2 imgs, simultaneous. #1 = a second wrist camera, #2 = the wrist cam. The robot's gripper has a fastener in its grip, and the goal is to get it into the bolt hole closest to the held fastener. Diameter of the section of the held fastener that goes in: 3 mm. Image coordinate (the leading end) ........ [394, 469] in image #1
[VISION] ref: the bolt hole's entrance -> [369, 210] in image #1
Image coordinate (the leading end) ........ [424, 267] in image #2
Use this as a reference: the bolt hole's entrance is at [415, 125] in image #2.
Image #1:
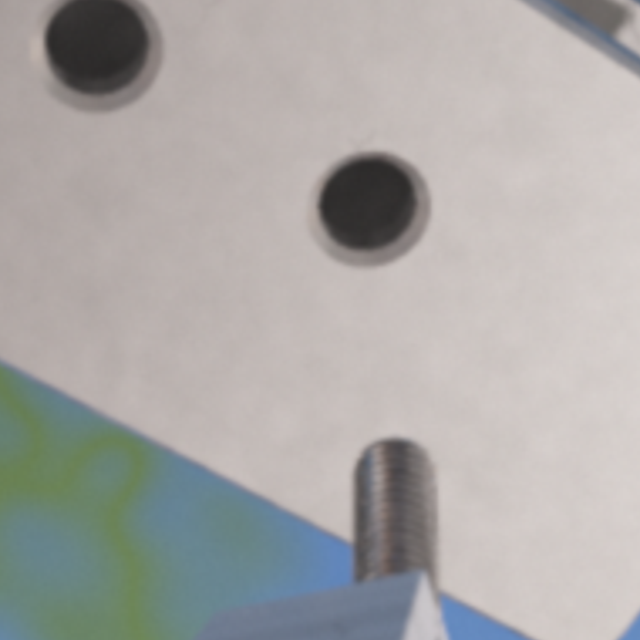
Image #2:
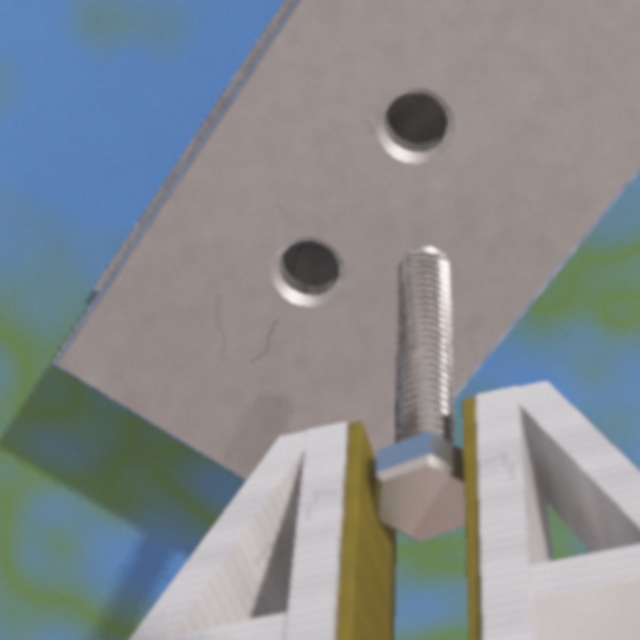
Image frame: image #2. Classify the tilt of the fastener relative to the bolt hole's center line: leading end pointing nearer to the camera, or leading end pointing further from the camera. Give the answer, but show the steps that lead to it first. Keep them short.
If it were straight, the fastener would be seen about 25° from end-on
It's seen about 33° from end-on
Its back end leans 33 - 25 = 8° further from the camera, so its leading end points nearer to the camera
Answer: nearer
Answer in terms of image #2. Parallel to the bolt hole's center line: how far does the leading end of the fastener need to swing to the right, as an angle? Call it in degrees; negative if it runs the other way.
+6
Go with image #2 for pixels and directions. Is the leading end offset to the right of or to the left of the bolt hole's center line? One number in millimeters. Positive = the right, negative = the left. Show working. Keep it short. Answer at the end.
Leading end at [424, 267], bolt hole at [415, 125]
Gap along the axis ≈ 17.9 mm
Pushed straight in, it lands at [445, 151]
Its miss has a component of 34.6 px to the right
Scale that way ≈ 15.59 px/mm
Offset = 34.6 / 15.59 = 2.2 mm
Answer: +2.2
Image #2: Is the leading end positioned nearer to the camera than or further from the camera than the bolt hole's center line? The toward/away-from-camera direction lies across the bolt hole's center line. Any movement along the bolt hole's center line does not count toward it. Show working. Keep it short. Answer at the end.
Image #2: leading end at [424, 267], bolt hole at [415, 125]
Image #1: leading end at [394, 469], bolt hole at [369, 210]
Let g be the gap along the axis, d the offset away from image #2's camera, and s the offset to the right in image #2
s ≈ 2.2 mm
In image #2 it looks 7.5 mm out along the axis: 0.35 g + 0.94 d - 0.03 s = 7.5
In image #1 it looks 8.8 mm out along the axis: 0.43 g - 0.44 d + 0.79 s = 8.8
Solving: g = 17.9 mm, d = 1.4 mm
Answer: further
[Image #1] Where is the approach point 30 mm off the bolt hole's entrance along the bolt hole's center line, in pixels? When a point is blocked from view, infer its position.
[508, 599]
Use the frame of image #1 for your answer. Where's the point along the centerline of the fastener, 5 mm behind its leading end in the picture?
[395, 551]
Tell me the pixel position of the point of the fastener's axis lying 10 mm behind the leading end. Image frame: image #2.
[424, 375]
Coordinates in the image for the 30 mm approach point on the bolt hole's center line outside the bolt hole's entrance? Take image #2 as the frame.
[366, 338]
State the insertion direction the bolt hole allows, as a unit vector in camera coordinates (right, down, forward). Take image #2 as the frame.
[0.06, -0.48, 0.87]
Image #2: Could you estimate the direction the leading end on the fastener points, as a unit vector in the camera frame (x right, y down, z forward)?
[-0.01, -0.61, 0.79]
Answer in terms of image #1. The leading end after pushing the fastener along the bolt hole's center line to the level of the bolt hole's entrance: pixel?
[327, 256]
